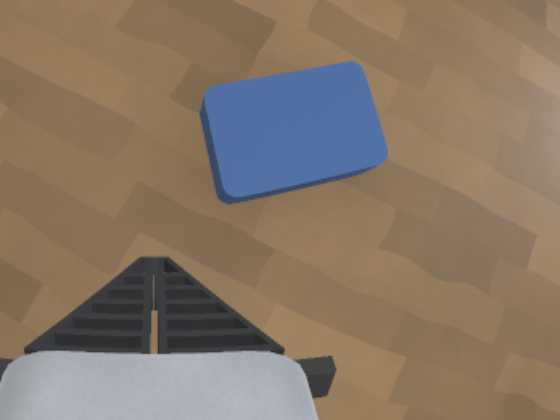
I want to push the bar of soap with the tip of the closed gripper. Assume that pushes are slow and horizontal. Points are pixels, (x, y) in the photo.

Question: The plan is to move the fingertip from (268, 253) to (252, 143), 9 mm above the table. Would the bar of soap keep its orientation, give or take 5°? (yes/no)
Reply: no

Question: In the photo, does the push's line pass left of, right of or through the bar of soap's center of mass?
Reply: Left of it

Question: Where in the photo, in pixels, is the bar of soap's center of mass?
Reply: (292, 132)

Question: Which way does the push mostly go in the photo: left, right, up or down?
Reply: up
